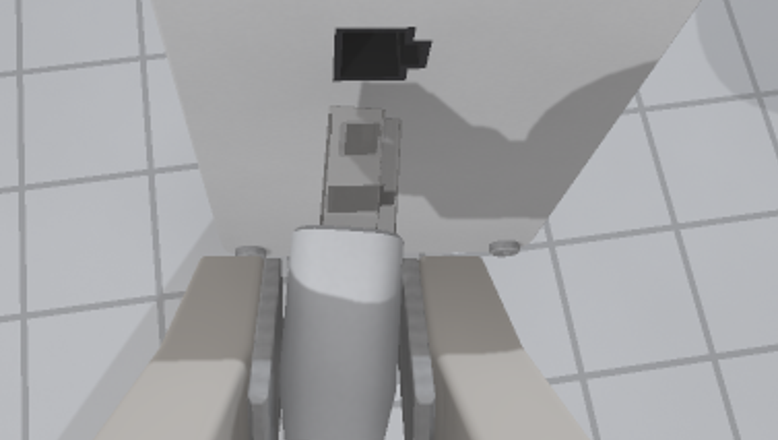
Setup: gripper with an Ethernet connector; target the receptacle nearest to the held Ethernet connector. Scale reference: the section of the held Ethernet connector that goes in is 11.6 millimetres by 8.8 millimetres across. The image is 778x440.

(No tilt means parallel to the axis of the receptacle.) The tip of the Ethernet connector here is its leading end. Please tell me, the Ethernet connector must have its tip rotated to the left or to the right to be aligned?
To the left.

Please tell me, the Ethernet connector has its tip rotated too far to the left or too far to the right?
Too far to the right.

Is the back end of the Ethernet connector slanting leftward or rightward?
It slants leftward.

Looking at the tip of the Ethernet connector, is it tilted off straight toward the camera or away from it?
Toward

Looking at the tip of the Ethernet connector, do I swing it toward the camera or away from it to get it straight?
Away

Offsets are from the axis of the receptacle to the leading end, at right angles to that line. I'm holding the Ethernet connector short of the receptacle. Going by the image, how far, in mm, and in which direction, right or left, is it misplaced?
2 mm, left

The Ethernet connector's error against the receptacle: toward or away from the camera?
Away
